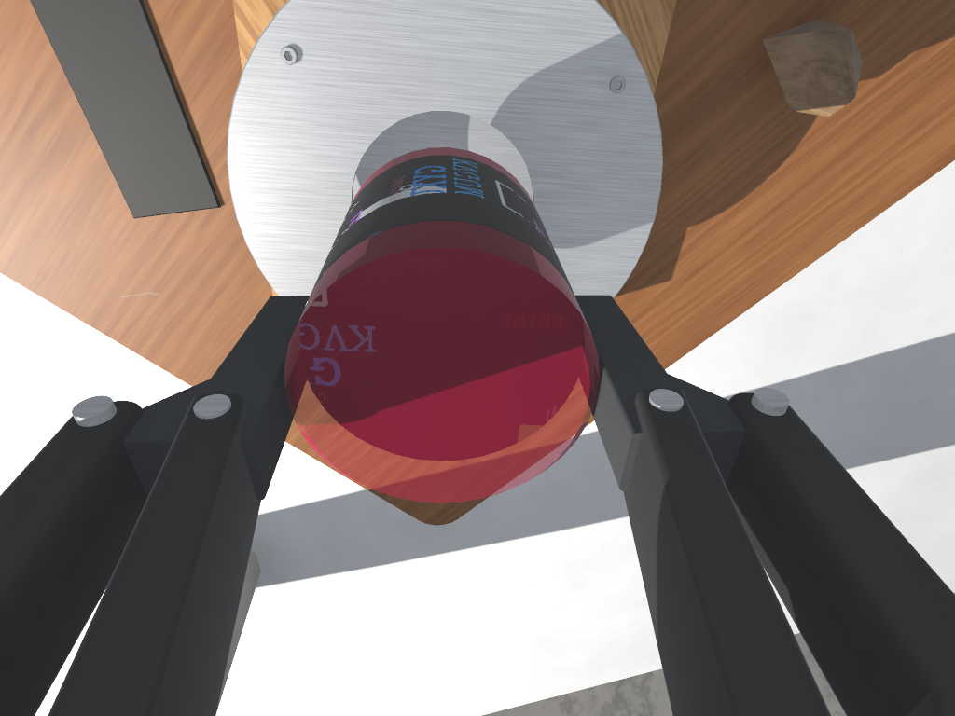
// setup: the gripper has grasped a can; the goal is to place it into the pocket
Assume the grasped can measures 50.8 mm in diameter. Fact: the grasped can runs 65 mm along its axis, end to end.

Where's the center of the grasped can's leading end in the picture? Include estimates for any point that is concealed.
[444, 247]
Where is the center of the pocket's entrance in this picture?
[443, 209]
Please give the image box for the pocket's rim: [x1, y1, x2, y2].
[351, 110, 534, 291]
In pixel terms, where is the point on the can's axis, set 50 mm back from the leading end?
[444, 352]
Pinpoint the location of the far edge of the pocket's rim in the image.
[444, 291]
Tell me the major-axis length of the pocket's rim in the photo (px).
183 px
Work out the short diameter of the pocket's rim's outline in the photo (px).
179 px
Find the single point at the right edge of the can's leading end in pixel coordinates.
[533, 248]
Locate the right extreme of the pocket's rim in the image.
[533, 210]
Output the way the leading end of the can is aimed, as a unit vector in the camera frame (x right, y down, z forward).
[-0.05, -0.55, 0.83]
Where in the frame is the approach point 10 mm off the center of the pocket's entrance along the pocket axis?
[443, 220]
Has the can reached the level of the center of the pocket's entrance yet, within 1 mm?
no
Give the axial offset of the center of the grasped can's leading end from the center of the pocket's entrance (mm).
26.2 mm
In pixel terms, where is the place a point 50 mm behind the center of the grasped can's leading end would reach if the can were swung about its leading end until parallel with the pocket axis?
[444, 352]
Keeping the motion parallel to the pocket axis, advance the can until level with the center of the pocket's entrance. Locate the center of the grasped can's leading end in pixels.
[443, 214]
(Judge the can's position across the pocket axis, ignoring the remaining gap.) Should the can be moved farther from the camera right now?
No
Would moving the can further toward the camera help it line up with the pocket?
Yes
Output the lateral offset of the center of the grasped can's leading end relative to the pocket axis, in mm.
1.6 mm
